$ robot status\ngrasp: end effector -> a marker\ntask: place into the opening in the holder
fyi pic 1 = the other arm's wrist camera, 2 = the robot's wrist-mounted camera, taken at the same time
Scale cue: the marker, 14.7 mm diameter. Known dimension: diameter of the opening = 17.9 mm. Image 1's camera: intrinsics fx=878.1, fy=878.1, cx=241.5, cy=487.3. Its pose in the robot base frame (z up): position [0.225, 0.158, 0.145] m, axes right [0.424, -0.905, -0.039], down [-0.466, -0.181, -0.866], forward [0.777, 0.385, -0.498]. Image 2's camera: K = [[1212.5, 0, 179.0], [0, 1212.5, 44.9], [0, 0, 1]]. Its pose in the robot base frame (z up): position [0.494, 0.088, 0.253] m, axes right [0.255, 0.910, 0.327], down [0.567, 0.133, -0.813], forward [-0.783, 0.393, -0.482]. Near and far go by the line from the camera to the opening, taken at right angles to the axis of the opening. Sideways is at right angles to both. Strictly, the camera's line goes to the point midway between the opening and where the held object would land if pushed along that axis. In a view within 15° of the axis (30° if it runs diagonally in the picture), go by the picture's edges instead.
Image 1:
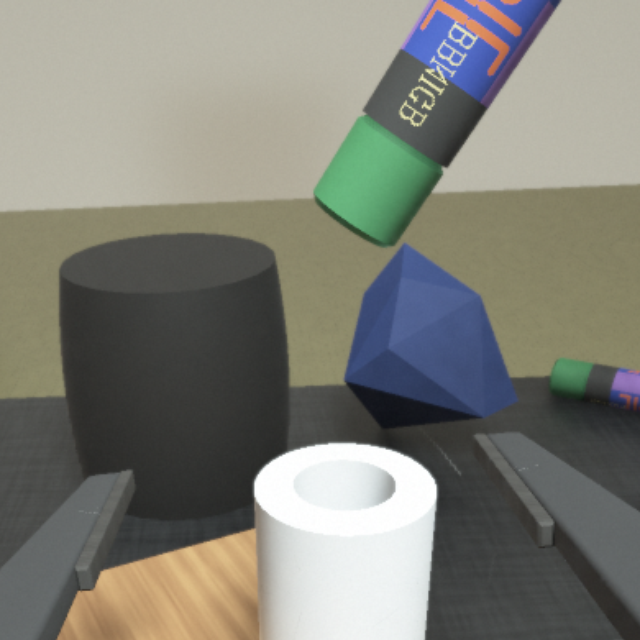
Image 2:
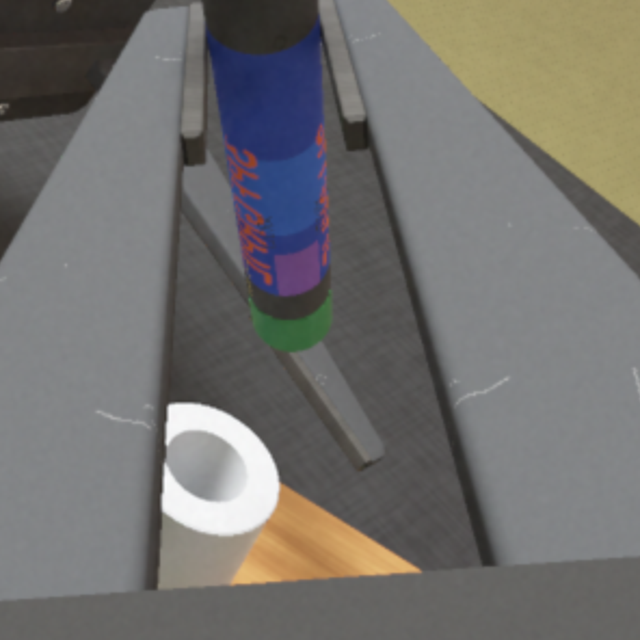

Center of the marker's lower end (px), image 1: [350, 223]
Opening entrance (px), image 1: [344, 484]
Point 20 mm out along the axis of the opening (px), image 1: [346, 376]
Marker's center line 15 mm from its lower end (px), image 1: [410, 131]
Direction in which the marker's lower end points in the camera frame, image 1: [-0.51, 0.74, 0.43]
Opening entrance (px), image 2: [206, 465]
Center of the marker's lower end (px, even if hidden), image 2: [292, 316]
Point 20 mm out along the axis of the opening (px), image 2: [241, 398]
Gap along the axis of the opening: 44.1 mm
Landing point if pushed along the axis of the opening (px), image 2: [210, 471]
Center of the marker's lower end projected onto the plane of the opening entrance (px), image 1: [345, 479]

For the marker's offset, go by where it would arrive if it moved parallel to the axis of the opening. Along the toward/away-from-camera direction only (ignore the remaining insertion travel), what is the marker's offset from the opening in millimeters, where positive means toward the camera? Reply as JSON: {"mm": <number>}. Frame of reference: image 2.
{"mm": 0.9}

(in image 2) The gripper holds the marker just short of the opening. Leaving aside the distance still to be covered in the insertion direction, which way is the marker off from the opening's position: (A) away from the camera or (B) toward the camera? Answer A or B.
B

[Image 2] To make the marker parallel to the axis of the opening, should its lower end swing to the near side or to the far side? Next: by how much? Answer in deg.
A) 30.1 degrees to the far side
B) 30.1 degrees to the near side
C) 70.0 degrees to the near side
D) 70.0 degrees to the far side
B

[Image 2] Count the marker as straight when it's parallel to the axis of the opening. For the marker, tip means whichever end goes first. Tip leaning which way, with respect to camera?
Away from the camera.

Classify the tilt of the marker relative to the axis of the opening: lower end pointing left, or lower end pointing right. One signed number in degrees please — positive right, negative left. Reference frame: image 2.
14.2

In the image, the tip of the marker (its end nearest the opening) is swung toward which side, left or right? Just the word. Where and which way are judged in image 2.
right

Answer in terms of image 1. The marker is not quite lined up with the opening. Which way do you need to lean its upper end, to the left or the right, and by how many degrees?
To the left, 32.7°

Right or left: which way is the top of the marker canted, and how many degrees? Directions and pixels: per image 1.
Right, 32.7 degrees

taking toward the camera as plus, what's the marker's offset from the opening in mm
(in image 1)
-1.6 mm
